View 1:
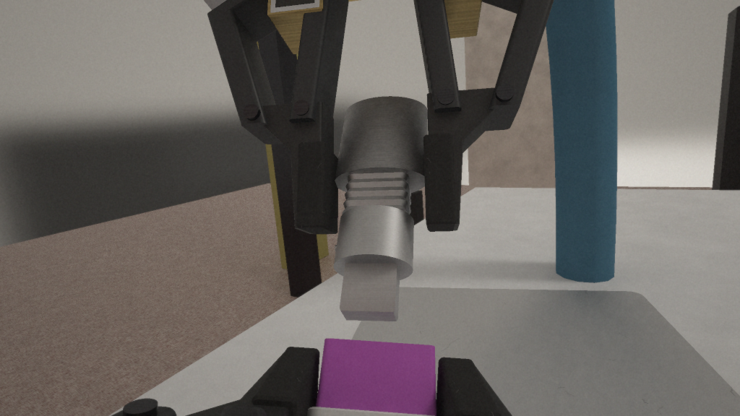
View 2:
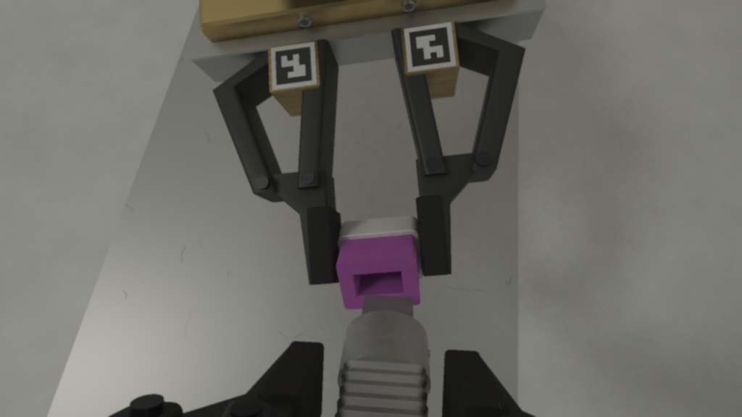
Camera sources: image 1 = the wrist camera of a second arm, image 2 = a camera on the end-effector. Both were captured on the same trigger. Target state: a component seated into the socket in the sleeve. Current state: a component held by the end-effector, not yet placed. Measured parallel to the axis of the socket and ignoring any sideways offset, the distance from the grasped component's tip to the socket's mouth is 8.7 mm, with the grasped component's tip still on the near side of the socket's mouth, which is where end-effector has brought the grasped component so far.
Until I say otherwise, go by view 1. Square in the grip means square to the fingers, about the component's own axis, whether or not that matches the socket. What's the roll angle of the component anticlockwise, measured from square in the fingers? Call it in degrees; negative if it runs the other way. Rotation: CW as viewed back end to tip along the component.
0

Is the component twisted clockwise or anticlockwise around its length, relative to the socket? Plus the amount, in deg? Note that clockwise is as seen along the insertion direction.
clockwise, 9 deg

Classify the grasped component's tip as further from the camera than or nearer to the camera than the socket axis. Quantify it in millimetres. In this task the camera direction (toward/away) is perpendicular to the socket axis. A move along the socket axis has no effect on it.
further, 0.9 mm

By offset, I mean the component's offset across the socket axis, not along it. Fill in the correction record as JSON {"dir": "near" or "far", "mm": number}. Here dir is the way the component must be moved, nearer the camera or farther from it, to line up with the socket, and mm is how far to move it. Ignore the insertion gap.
{"dir": "near", "mm": 0.9}

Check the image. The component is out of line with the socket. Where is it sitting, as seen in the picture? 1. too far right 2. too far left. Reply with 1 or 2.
2

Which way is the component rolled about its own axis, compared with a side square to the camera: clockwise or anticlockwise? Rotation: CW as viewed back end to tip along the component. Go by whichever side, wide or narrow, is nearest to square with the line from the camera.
clockwise
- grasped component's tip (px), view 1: [369, 316]
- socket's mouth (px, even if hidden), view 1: [379, 352]
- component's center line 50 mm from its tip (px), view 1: [382, 159]
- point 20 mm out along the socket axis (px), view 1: [383, 273]
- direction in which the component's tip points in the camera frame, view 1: [-0.08, 0.83, -0.55]
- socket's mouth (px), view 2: [378, 284]
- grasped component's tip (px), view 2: [388, 305]
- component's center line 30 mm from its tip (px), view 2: [383, 395]
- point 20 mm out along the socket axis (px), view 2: [375, 332]
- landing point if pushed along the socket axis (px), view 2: [388, 286]
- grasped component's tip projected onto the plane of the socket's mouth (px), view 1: [366, 352]

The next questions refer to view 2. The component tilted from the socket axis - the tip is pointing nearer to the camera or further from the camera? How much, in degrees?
further, 1 deg
